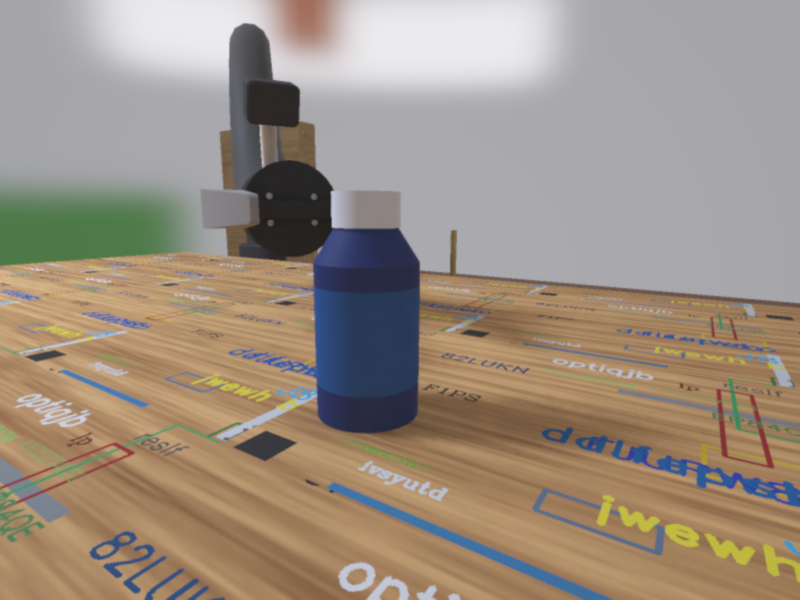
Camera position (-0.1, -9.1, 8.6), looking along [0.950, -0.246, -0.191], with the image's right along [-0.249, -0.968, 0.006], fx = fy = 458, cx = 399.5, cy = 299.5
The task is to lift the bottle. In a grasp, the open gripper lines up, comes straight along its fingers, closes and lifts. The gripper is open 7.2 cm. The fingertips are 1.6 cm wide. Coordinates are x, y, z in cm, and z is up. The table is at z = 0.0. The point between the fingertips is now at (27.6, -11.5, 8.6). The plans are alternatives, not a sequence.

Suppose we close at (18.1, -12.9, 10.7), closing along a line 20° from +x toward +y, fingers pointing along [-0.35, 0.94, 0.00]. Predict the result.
The fingers miss it, and close on air.

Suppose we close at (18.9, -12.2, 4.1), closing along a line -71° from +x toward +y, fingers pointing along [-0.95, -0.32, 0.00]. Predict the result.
It's held firmly, and lifts cleanly.

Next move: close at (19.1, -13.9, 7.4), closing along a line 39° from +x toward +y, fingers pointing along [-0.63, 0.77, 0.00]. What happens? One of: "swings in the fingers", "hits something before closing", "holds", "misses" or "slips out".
slips out

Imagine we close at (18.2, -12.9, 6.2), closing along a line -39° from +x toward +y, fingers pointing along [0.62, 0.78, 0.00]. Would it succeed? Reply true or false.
true

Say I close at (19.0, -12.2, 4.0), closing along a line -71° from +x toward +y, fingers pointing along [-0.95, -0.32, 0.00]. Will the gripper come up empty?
No
